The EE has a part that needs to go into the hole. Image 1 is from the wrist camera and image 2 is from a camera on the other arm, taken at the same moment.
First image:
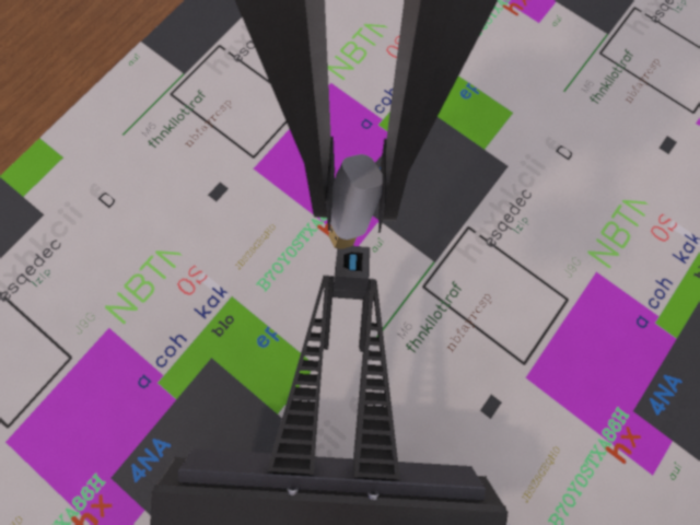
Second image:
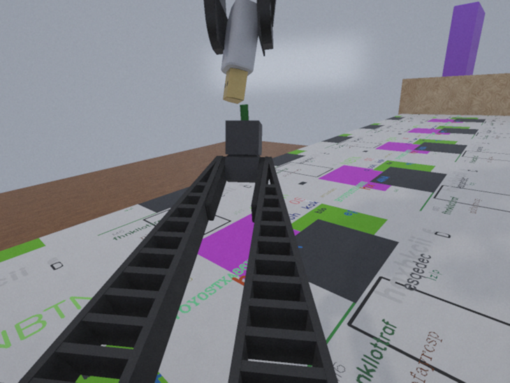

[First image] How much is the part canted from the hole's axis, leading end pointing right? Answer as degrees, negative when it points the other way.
-6

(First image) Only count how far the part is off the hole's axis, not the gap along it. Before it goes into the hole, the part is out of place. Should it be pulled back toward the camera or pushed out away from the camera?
Pulled back

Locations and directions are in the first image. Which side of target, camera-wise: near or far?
Far.

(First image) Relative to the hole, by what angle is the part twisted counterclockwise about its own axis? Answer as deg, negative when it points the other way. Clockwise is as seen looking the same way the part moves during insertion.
28

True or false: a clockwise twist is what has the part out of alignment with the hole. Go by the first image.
False

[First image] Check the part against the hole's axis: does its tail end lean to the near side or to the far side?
Far side

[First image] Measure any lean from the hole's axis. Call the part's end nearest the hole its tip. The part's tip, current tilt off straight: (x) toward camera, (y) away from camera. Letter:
x
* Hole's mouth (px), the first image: (353, 261)
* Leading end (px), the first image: (340, 239)
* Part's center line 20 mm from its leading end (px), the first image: (350, 207)
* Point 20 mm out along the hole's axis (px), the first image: (358, 235)
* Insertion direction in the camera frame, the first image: [-0.07, 0.44, 0.90]
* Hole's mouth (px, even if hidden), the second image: (244, 122)
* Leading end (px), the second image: (232, 100)
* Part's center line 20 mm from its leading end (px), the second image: (239, 52)
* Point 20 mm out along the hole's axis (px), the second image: (245, 71)
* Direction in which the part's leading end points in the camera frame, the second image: [-0.14, 0.99, 0.06]
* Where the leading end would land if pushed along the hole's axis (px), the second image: (232, 123)
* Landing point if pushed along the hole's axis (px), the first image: (338, 251)

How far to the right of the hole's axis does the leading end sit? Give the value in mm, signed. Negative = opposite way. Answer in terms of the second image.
-5

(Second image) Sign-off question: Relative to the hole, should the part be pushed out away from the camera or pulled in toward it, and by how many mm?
In toward the camera, 5 mm

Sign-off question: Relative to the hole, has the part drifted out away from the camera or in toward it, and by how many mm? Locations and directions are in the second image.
Out away from the camera, 5 mm

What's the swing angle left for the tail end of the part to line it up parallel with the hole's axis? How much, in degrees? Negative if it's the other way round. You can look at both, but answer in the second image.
7

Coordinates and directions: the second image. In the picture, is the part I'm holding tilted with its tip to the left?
Yes
